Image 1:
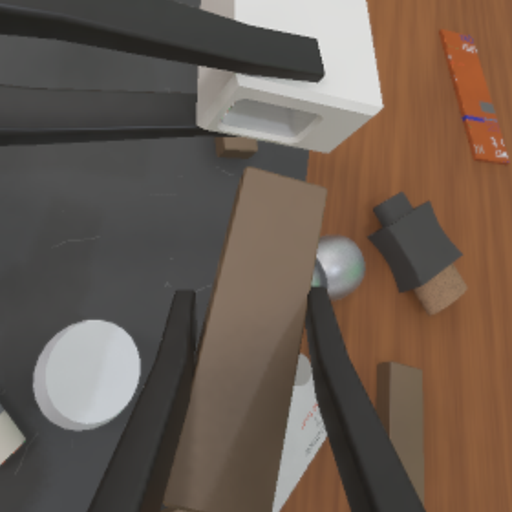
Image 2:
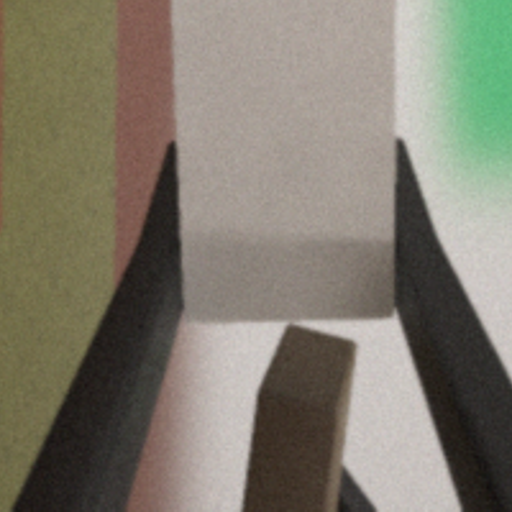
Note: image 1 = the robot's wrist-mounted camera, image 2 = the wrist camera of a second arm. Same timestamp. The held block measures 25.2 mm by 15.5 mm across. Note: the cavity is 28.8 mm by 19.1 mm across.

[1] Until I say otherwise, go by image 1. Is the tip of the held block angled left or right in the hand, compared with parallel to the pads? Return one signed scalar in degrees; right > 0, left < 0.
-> 14

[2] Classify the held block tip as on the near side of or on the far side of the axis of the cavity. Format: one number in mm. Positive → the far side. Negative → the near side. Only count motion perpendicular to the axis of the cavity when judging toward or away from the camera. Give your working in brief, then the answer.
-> Image 1: tip at (282, 183), cavity at (269, 122)
Image 2: tip at (311, 362), cavity at (276, 251)
Let g be the gap along the axis, d the offset away from image 1's camera, and s the offset to the right in image 1
s ≈ 3.2 mm
In image 1 it looks 18.7 mm out along the axis: 0.87 g + 0.49 d = 18.7
In image 2 it looks 6.4 mm across the axis (right is positive): -0.88 d + 0.47 s = 6.4
Solving: g = 24.6 mm, d = -5.6 mm
Answer: -5.6

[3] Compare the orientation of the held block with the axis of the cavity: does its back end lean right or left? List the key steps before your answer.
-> Tip at (282, 183)
50 mm back along its center line: (244, 360)
If it were straight, that would be at (291, 363)
The difference has a component of 46.6 px left
At about 3.83 px/mm, that's 46.6 / 3.83 = 12.2 mm
Its back end leans asin(12.2 / 50) = 14° that way, so its tip points right
Answer: Left

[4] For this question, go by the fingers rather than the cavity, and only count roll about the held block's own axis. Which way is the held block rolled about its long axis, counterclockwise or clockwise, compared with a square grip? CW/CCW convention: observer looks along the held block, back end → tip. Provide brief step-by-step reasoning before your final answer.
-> Across its tip, its midline runs from (245, 173) to (319, 194)
Square in the fingers, that would run from (244, 175) to (320, 192)
So it's rolled about 10° clockwise
Answer: Clockwise

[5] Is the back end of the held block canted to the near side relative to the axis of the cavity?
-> No

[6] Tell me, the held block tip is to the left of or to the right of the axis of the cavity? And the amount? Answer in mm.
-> Right, 3.2 mm

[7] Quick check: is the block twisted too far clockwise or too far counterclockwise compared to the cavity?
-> counterclockwise

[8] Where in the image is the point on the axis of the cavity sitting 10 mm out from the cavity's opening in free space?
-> (270, 149)

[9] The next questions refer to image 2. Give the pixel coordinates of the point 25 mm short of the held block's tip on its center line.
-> (293, 491)

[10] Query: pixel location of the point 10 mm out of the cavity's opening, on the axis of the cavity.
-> (277, 298)

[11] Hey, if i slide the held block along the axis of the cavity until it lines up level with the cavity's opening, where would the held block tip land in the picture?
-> (309, 249)

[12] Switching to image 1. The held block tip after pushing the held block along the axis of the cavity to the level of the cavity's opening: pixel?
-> (278, 113)

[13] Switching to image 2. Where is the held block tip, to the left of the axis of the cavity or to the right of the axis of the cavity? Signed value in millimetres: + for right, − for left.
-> 6.4
